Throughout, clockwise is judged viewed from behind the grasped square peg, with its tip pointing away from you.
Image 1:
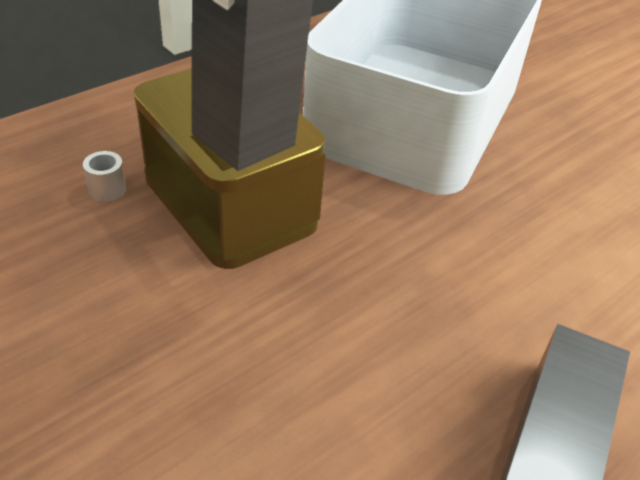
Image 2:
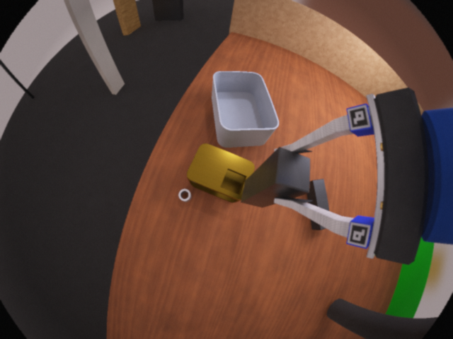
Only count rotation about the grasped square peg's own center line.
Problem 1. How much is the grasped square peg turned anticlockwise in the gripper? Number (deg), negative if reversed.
-16
